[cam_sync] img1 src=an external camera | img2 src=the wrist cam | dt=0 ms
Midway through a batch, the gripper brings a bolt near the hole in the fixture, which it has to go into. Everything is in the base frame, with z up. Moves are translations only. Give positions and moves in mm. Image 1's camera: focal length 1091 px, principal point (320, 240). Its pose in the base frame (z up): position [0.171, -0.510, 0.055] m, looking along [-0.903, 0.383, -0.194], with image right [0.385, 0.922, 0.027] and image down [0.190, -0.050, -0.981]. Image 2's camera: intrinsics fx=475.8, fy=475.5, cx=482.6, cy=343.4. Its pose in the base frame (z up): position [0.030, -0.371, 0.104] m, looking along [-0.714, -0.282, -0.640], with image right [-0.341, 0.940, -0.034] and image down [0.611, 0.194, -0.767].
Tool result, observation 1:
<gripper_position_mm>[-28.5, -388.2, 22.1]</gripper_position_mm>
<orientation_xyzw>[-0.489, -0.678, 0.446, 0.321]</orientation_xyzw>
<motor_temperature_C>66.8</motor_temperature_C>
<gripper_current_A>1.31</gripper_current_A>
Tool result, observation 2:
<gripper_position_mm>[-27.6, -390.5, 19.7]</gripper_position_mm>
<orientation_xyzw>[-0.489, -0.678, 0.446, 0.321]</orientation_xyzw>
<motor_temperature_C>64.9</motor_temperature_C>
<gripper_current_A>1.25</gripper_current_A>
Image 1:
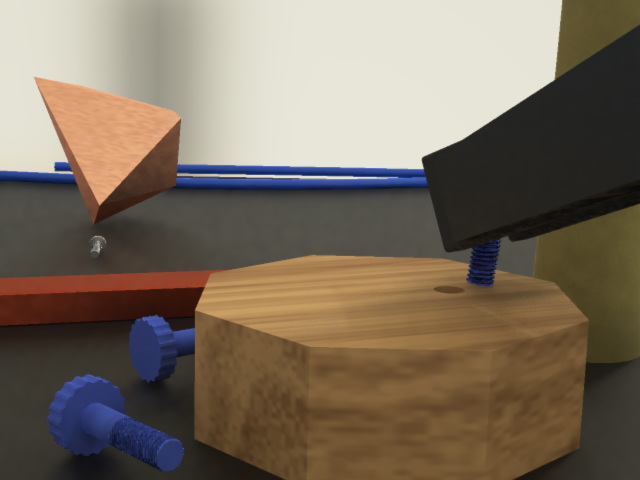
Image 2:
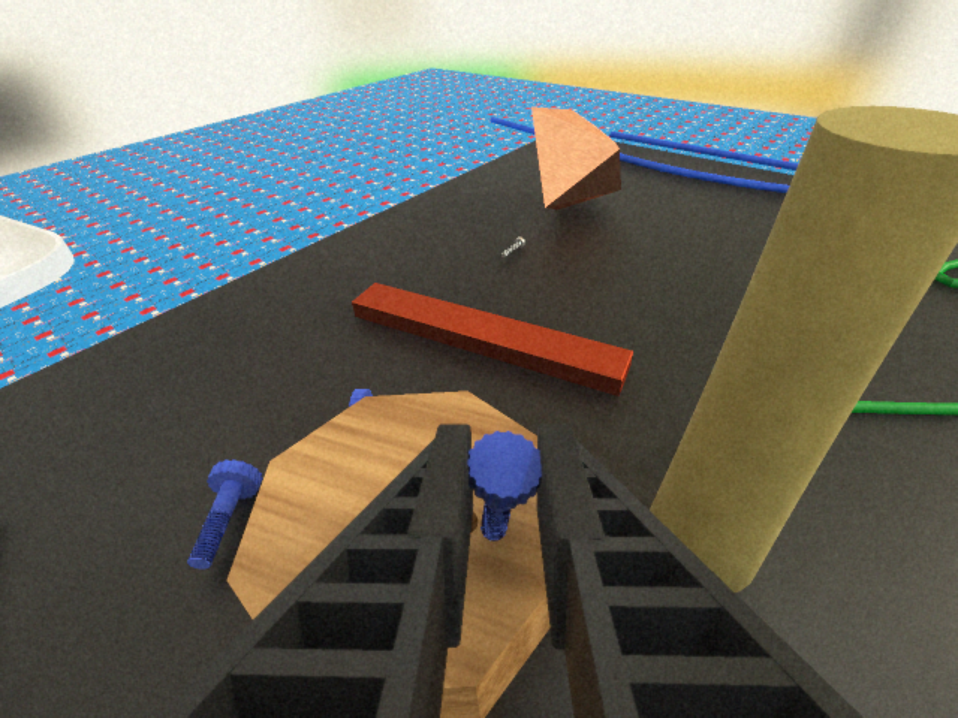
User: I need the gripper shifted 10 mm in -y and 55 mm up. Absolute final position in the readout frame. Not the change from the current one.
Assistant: [-27.6, -400.5, 74.7]
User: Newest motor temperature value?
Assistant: 64.9 C
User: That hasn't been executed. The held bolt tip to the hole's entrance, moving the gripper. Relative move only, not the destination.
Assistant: [0.0, -7.2, -0.9]
